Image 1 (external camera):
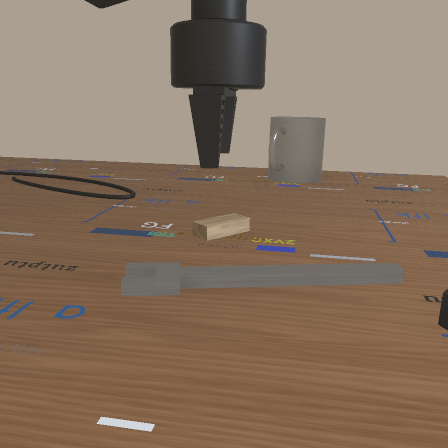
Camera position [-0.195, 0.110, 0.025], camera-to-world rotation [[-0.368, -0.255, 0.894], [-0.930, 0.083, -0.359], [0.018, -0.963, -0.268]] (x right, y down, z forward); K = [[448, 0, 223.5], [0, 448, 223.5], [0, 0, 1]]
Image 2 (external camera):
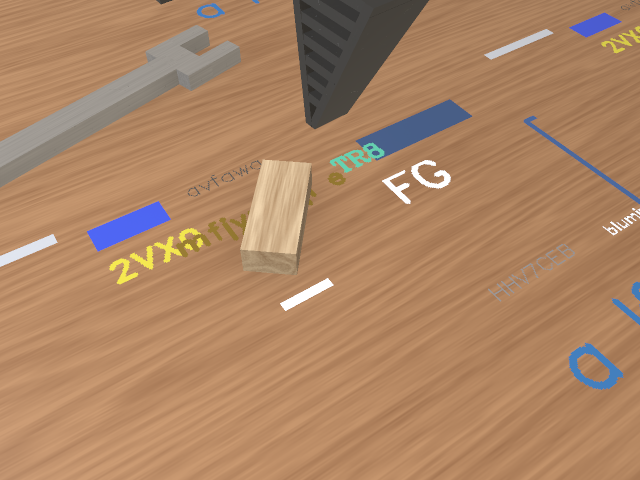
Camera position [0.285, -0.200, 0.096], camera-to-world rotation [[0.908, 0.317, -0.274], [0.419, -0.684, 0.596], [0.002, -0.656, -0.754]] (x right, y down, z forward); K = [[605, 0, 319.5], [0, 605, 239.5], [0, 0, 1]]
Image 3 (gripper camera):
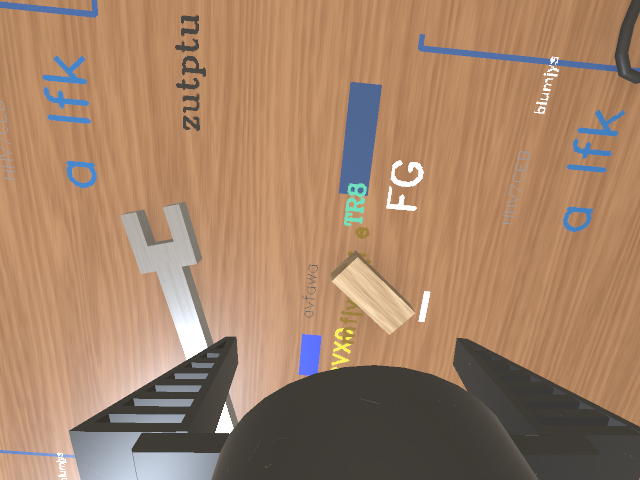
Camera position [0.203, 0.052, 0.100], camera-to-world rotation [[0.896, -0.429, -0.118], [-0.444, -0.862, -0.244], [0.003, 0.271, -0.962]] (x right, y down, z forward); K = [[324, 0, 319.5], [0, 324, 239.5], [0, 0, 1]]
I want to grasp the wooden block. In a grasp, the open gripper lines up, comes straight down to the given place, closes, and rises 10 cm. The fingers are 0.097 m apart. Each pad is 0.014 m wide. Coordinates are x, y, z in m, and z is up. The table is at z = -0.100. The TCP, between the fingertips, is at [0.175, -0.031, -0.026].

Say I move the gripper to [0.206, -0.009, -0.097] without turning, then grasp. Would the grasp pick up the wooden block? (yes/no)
no

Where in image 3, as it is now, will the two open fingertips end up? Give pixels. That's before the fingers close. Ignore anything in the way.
[290, 235] and [444, 237]

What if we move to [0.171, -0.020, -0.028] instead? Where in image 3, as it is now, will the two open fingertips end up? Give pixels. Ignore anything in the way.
[219, 332] and [436, 333]
